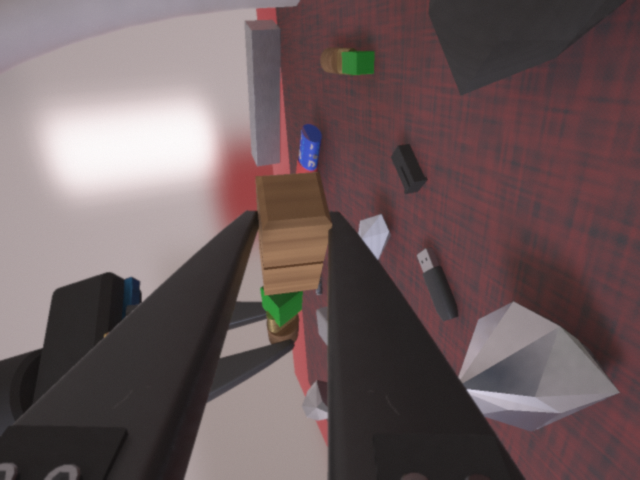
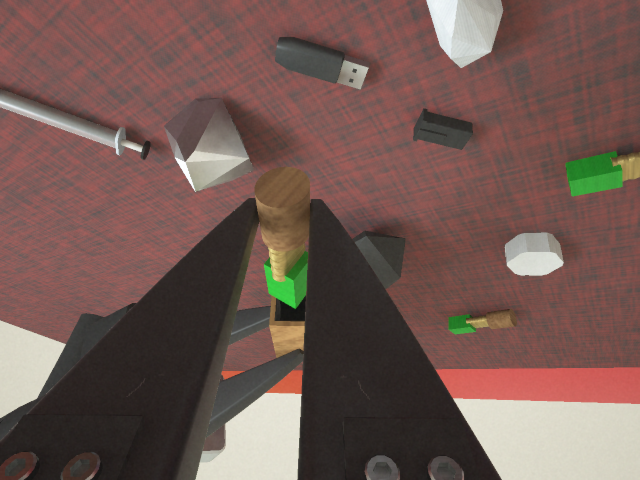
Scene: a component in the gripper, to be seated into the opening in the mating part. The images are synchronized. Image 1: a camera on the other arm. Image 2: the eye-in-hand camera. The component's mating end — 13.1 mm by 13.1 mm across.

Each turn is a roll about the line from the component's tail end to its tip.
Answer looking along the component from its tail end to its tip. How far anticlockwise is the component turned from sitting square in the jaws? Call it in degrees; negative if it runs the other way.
-31
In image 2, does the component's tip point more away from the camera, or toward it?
away
